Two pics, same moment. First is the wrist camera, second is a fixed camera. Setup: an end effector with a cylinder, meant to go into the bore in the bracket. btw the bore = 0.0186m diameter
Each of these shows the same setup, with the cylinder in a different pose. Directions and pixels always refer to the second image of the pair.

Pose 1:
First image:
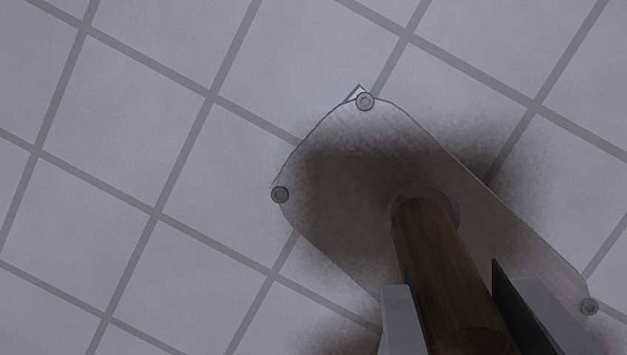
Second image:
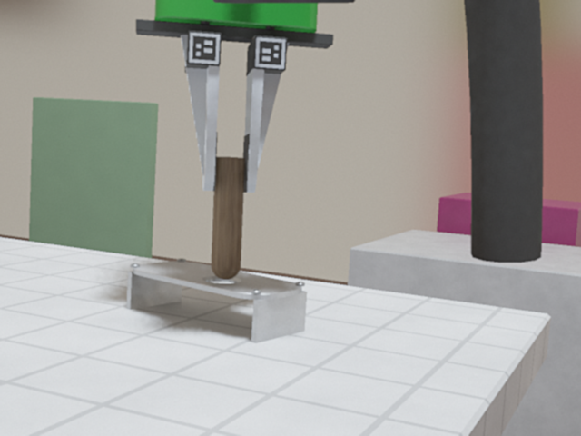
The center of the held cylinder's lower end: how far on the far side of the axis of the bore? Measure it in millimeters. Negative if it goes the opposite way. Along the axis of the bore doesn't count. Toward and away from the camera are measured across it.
-0.8
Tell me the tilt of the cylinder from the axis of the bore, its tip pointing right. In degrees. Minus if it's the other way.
+0.8
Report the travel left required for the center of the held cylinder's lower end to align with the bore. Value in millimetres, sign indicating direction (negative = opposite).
+1.8

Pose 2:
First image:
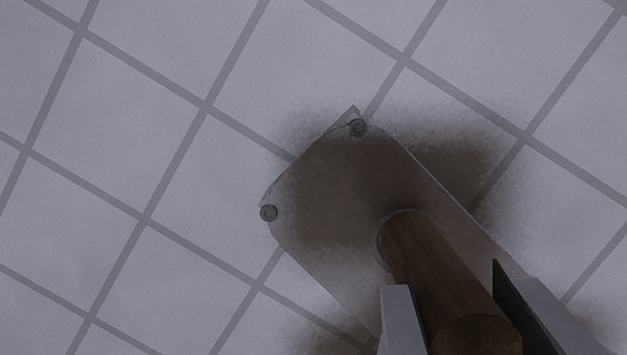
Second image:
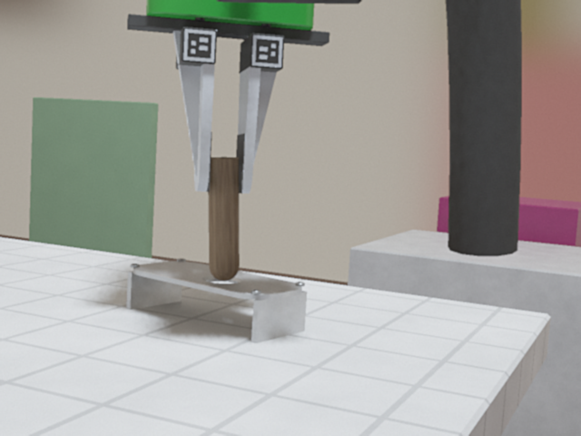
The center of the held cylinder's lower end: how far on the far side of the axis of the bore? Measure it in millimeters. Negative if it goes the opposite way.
-4.1
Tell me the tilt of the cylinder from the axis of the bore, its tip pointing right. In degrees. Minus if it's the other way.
+3.5
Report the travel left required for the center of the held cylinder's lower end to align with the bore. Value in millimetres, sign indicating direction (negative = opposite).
+1.2
